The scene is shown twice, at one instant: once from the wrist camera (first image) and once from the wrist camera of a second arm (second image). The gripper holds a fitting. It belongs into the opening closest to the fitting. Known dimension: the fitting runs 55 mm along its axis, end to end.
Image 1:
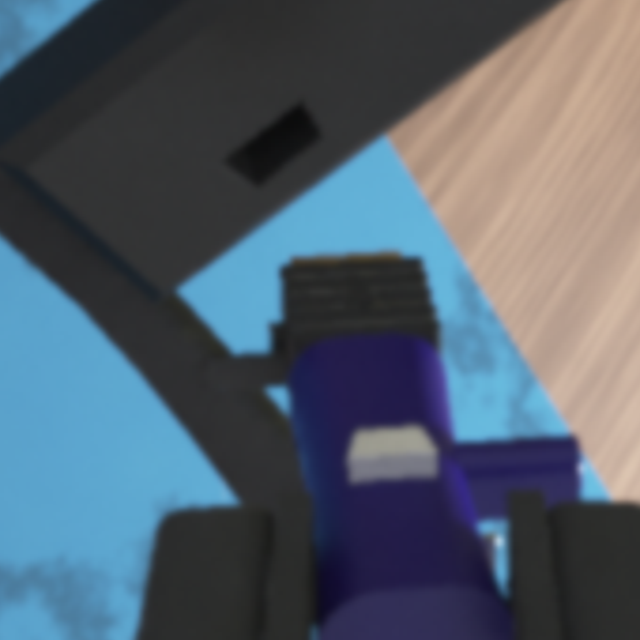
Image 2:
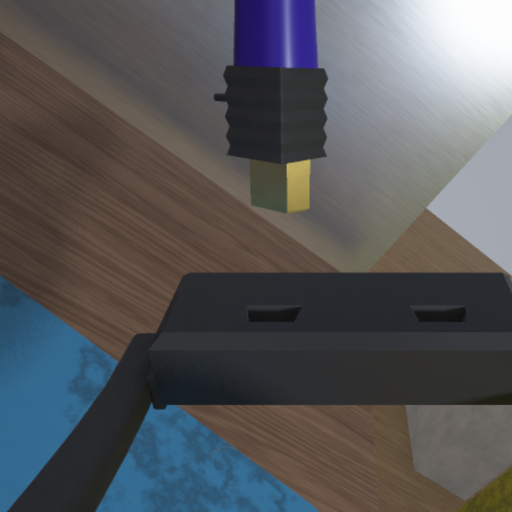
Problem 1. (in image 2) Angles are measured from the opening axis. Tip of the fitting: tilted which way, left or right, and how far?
3° to the left

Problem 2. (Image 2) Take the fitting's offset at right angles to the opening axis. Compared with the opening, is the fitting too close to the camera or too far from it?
Too close

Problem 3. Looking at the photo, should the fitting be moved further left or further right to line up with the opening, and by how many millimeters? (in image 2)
Further left, 2.4 mm

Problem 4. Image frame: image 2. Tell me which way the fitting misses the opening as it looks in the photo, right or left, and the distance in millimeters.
Right, 2.4 millimeters

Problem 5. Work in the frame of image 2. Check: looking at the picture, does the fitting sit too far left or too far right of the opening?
Too far right

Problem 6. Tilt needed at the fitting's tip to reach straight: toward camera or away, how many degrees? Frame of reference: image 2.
Away, 11°

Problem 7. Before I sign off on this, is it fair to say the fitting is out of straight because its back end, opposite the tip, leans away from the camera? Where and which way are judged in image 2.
Yes

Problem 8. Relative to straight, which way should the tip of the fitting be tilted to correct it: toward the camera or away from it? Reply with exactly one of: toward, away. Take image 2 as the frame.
away
